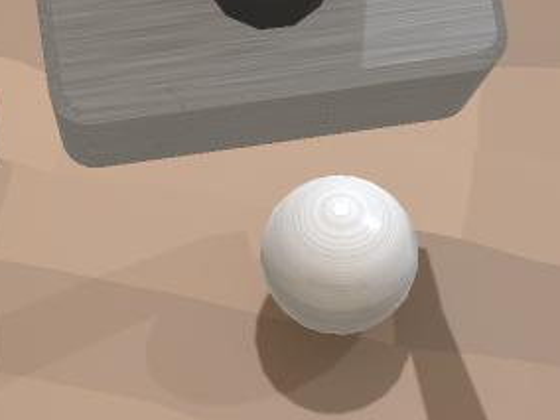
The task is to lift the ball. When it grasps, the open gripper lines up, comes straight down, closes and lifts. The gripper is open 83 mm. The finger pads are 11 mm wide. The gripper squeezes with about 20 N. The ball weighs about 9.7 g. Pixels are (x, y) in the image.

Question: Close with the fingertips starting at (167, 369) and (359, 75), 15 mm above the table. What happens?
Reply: A finger catches its edge, and pushes it aside.
